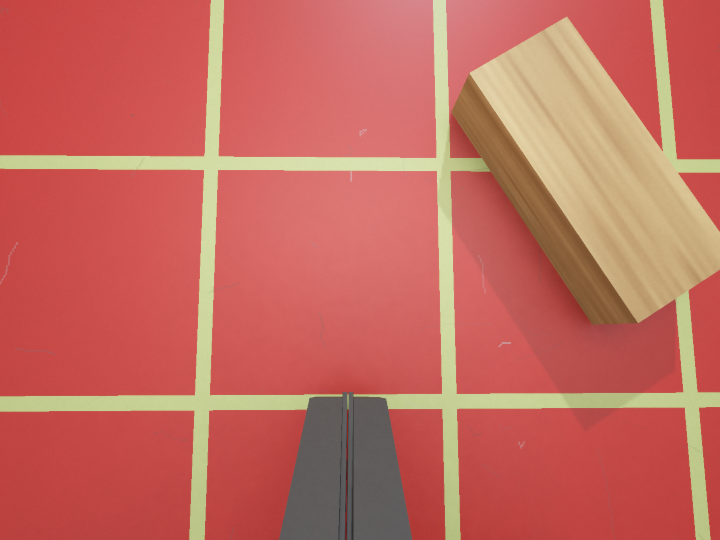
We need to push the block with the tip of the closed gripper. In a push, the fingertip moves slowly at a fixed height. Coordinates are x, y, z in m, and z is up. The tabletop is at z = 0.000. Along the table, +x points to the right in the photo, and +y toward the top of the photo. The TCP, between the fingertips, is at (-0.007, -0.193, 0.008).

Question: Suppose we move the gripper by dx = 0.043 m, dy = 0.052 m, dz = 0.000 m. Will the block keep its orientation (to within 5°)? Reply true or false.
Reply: false

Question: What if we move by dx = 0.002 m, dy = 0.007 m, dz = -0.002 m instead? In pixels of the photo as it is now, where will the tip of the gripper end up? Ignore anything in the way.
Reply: (359, 380)

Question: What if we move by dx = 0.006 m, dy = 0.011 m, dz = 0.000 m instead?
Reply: (379, 361)
